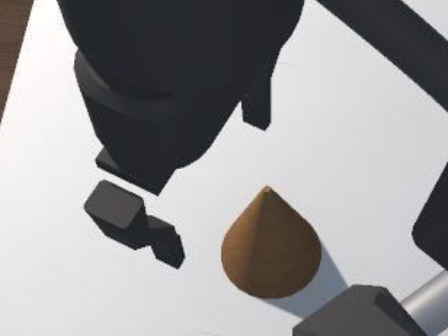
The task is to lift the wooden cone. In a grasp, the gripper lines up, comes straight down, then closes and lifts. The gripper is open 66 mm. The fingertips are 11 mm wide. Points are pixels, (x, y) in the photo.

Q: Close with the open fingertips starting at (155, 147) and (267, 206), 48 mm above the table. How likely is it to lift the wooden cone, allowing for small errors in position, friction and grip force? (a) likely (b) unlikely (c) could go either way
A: b
